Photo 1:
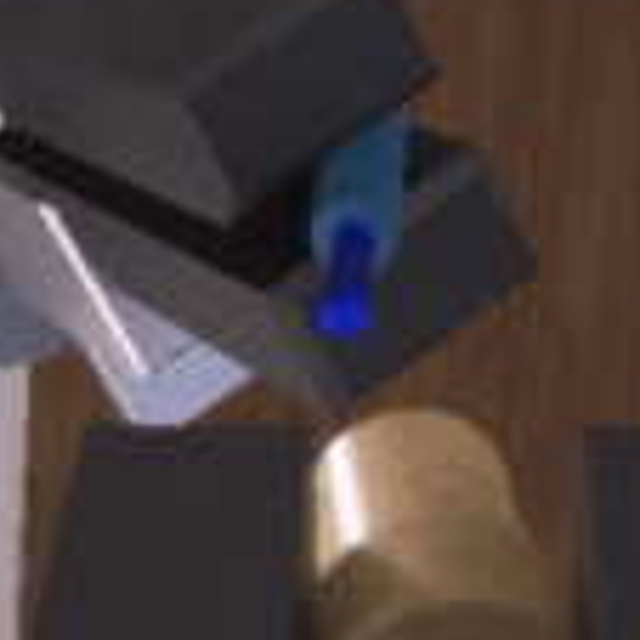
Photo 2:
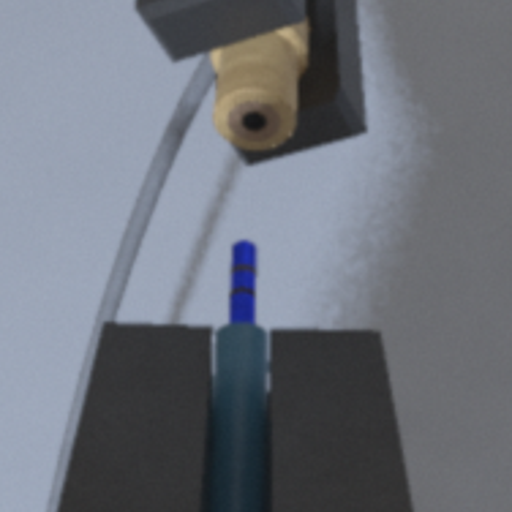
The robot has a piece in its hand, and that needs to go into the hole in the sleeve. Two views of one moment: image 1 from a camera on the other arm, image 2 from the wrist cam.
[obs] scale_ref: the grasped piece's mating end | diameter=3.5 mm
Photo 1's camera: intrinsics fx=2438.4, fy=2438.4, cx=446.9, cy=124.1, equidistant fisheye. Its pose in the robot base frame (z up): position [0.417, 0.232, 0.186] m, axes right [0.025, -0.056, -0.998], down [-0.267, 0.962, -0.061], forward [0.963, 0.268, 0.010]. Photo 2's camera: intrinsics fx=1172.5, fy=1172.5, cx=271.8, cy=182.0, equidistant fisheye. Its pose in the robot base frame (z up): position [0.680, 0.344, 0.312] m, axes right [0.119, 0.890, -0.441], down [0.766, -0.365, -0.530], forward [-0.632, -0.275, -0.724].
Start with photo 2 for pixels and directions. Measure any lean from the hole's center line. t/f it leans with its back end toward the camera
false
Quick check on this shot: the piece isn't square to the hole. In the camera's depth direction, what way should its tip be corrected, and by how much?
Away from the camera, 8°
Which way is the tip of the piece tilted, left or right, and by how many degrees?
Left, 2 degrees
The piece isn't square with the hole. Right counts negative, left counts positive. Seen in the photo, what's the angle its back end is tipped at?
-2°
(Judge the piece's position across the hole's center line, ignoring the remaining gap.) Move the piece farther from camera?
Yes
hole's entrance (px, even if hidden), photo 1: (408, 494)
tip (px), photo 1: (343, 322)
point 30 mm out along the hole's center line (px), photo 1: (363, 292)
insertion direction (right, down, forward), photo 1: [0.13, 0.37, -0.92]
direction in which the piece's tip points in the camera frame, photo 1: [-0.02, 0.40, -0.92]
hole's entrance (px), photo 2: (254, 121)
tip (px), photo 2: (244, 244)
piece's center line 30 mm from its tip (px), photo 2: (238, 449)
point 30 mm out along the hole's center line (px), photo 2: (242, 270)
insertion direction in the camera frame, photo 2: [0.04, -0.71, 0.71]
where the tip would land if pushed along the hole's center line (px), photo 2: (255, 111)
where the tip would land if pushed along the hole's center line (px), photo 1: (381, 508)
